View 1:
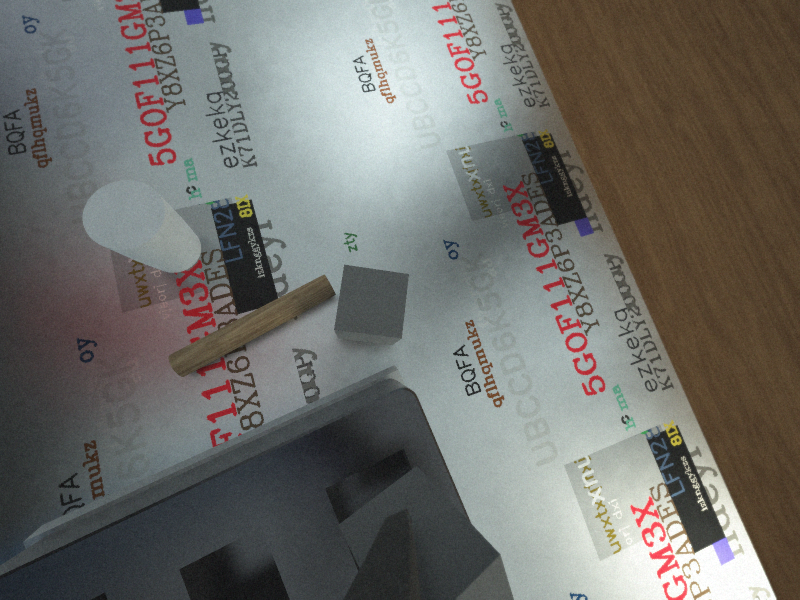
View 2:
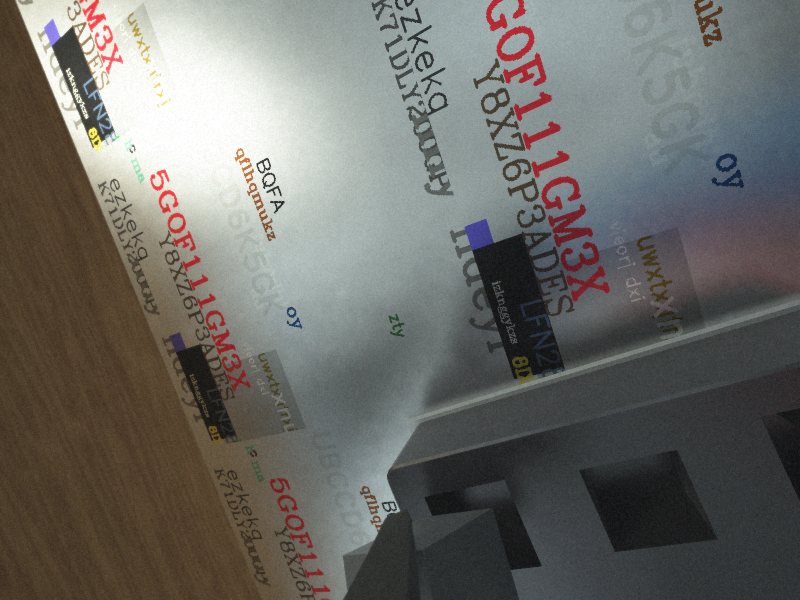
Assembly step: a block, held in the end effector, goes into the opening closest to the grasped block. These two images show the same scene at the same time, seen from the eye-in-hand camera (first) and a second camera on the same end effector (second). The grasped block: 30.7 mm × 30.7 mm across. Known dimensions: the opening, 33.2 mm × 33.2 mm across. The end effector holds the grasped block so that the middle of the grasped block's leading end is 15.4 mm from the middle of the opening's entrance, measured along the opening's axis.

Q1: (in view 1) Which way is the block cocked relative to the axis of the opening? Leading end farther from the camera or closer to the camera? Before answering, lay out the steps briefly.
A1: Leading end at (393, 524)
20 mm back along its center line: (425, 572)
If it were straight, that would be at (403, 559)
The difference has a component of 25.9 px farther from the camera
At about 3.61 px/mm, that's 25.9 / 3.61 = 7.2 mm
Its tail end leans asin(7.2 / 20) = 21° that way, so its leading end points closer to the camera
=> Closer
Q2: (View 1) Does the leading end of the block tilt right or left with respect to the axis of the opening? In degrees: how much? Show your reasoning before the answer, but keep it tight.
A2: Leading end at (393, 524)
20 mm back along its center line: (425, 572)
If it were straight, that would be at (403, 559)
The difference has a component of 18.7 px right
At about 3.47 px/mm, that's 18.7 / 3.47 = 5.4 mm
Its tail end leans asin(5.4 / 20) = 16° that way, so its leading end points left
=> 16° left
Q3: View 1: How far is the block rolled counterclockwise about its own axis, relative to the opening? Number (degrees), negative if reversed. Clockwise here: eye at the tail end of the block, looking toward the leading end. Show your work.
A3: Across its leading end, its midline runs from (354, 556) to (428, 496)
Matched to the opening, that would run from (354, 555) to (428, 497)
So it's rolled about 2° counterclockwise
=> 2
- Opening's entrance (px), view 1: (381, 508)
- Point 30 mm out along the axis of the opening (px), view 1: (392, 553)
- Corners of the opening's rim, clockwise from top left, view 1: (325, 488), (403, 448), (436, 527), (358, 572)
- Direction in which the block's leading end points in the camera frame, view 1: [-0.49, -0.16, 0.85]
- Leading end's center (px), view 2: (467, 564)
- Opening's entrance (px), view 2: (480, 530)
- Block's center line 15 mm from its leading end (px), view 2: (443, 582)
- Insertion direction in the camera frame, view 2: [0.33, -0.11, 0.94]
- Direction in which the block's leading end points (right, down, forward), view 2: [0.64, 0.18, 0.75]
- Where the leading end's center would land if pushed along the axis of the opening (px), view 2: (474, 531)
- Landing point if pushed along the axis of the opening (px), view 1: (387, 505)
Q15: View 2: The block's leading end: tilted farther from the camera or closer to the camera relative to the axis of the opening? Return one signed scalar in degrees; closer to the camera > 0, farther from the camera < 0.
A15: -14
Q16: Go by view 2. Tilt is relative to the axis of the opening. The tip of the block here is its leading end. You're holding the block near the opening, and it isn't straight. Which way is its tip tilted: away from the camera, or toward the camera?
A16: away
